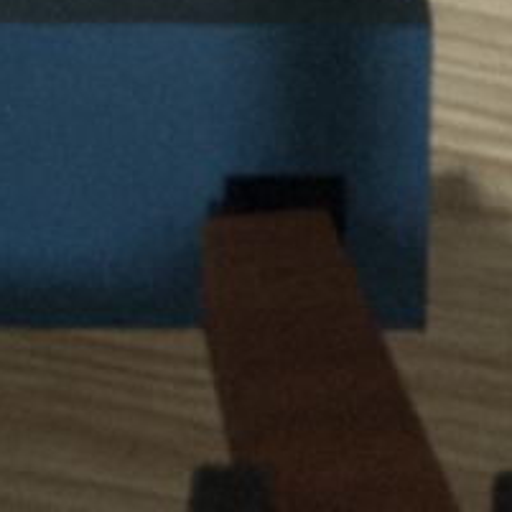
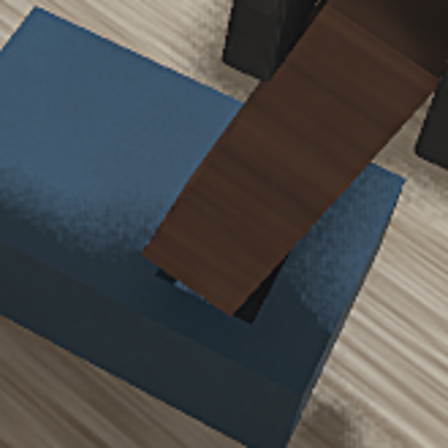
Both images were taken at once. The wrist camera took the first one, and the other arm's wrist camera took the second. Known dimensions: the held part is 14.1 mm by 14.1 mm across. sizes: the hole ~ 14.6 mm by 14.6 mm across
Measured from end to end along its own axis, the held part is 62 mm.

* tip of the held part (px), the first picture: [263, 269]
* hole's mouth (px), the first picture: [284, 230]
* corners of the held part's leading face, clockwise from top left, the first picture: [202, 219], [324, 208], [322, 317], [203, 331]
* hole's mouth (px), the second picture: [225, 259]
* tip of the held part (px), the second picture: [209, 246]
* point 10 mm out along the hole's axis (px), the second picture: [235, 218]
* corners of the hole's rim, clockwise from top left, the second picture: [200, 197], [294, 243], [252, 324], [154, 275]
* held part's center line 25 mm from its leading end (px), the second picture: [278, 160]
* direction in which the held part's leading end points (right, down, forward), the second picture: [-0.29, 0.60, 0.75]
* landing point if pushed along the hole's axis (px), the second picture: [204, 265]
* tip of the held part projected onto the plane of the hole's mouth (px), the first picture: [267, 248]
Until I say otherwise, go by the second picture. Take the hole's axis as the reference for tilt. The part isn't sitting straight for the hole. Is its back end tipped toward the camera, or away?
Toward
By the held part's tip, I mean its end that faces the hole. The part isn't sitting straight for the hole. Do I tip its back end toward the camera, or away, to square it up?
Away
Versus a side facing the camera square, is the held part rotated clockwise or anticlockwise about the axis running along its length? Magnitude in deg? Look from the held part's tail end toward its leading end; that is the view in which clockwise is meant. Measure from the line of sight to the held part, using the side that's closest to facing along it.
7 deg anticlockwise
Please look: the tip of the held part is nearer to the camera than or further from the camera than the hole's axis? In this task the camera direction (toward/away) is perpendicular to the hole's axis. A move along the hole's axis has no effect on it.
nearer
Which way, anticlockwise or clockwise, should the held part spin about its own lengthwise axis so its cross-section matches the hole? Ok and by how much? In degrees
1 deg anticlockwise
